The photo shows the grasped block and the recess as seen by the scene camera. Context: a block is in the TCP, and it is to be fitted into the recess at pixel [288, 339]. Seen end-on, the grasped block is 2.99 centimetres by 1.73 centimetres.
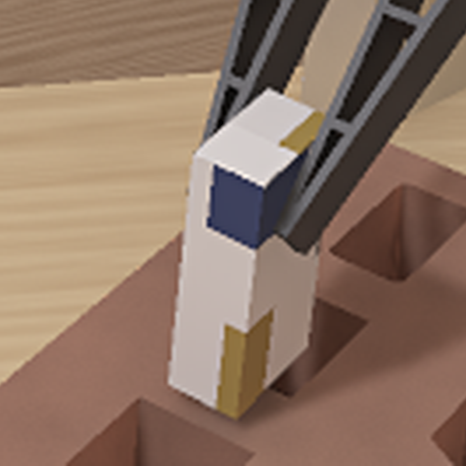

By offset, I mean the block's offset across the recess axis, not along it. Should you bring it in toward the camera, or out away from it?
Out away from it

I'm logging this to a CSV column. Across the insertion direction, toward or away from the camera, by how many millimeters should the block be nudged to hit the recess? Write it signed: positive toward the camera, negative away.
-18

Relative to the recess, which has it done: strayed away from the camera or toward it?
toward

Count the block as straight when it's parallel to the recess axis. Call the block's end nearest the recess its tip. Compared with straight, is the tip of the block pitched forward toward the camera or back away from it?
The tip is pitched back away from the camera.

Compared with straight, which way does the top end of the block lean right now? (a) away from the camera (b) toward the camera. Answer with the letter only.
b

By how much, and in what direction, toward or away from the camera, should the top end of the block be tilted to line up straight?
3° away from the camera

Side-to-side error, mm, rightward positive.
-10 mm

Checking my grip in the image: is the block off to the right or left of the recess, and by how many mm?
Left, 10 mm
